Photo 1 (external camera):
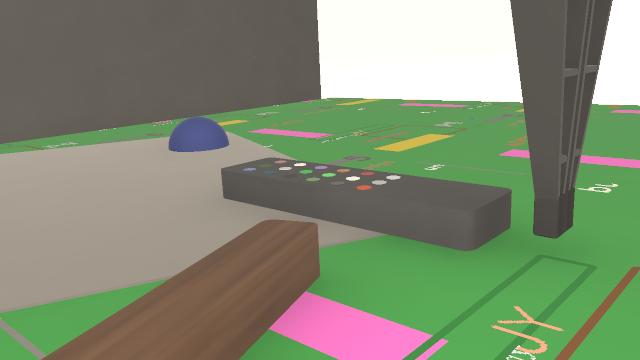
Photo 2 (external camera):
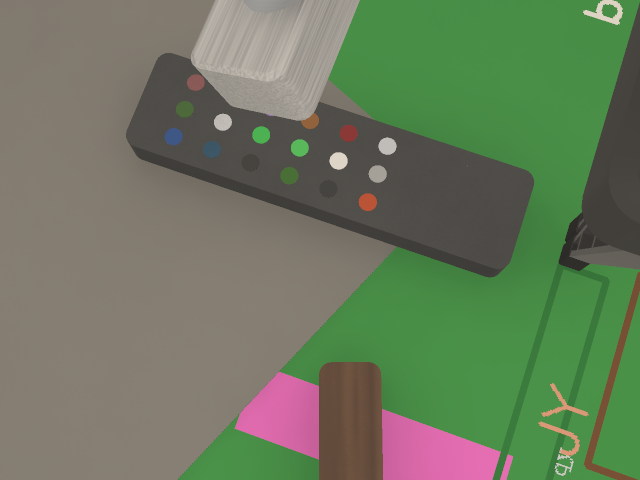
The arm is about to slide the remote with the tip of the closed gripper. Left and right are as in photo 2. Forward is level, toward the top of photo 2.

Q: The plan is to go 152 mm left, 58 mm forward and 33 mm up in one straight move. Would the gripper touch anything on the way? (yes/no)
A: yes
